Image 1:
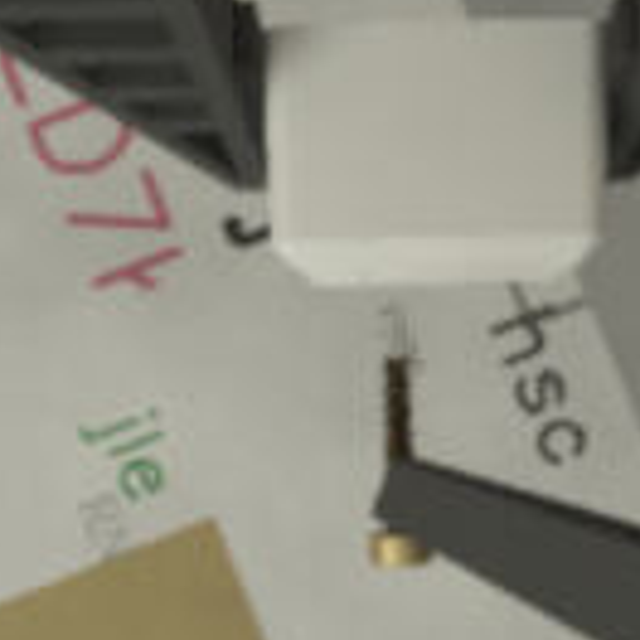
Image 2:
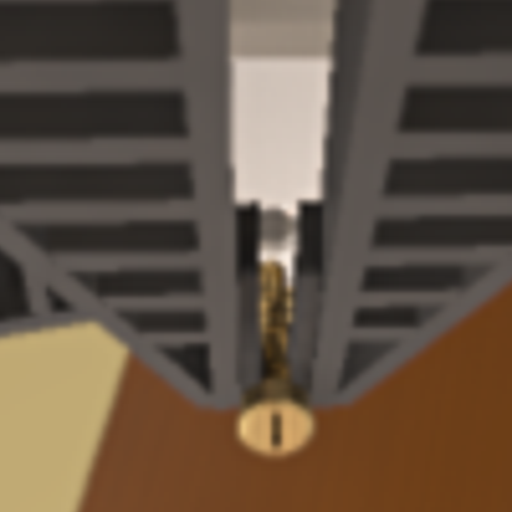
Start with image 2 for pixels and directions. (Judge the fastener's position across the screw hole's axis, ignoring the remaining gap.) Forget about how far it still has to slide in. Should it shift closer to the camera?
No

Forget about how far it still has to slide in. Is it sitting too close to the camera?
Yes
